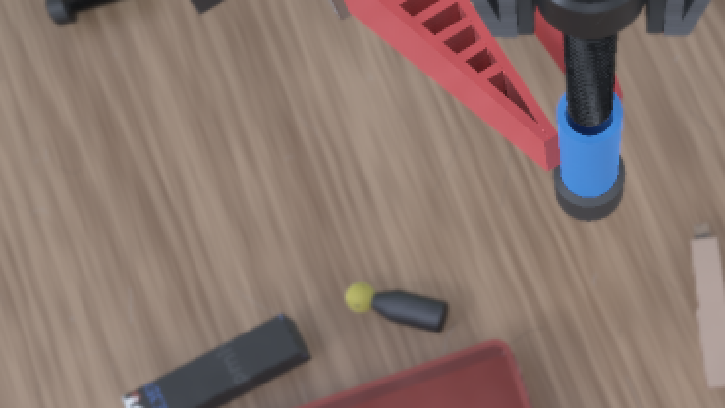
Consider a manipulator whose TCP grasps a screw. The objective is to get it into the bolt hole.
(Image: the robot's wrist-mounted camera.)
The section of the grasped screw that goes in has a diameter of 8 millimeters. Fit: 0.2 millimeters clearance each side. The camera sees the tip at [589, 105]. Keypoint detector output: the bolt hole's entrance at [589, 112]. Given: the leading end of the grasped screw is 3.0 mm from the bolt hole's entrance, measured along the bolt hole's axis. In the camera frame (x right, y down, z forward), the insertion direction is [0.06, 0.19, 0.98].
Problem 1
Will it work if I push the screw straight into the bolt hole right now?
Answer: Yes. It's lined up and straight, so guide it straight in.
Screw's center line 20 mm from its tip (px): [590, 51]
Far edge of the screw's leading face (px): [589, 84]
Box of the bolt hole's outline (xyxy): [565, 90, 614, 135]
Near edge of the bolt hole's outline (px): [589, 136]
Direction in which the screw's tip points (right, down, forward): [0.06, 0.19, 0.98]
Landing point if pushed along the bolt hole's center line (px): [589, 112]
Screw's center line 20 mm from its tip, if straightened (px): [590, 51]
